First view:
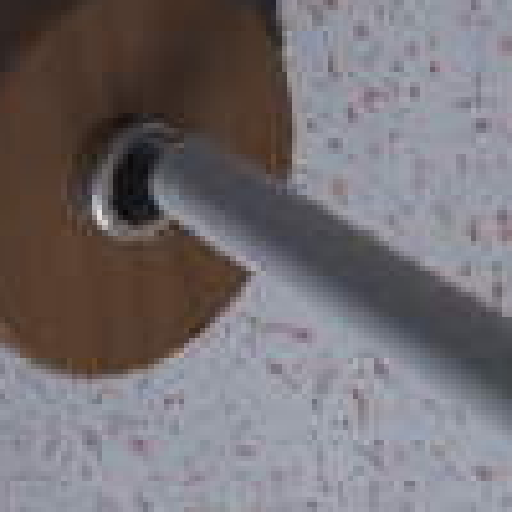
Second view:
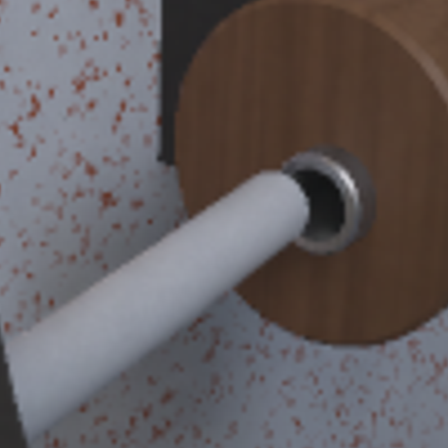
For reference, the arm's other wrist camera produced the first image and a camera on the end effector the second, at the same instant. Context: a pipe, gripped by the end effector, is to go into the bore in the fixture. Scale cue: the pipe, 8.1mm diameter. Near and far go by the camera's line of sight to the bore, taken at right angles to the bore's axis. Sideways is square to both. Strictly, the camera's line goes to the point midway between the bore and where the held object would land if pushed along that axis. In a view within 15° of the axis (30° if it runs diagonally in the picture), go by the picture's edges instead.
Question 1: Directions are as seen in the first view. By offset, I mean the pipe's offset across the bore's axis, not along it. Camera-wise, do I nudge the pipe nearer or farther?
nearer
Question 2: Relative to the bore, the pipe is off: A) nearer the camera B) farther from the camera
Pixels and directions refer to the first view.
B
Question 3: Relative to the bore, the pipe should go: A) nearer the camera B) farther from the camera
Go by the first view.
A
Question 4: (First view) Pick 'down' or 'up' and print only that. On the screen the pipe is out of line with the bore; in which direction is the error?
up
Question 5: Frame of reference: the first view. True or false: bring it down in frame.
True
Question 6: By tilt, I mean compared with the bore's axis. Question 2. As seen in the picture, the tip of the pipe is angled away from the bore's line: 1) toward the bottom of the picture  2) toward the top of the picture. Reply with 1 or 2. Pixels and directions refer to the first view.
2
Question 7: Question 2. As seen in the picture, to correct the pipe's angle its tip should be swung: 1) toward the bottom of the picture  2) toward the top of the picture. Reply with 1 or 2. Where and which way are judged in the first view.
1
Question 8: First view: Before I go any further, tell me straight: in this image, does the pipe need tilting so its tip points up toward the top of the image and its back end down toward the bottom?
No
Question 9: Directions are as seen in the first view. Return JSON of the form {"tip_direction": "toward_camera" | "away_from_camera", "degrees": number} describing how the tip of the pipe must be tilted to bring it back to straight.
{"tip_direction": "toward_camera", "degrees": 7}
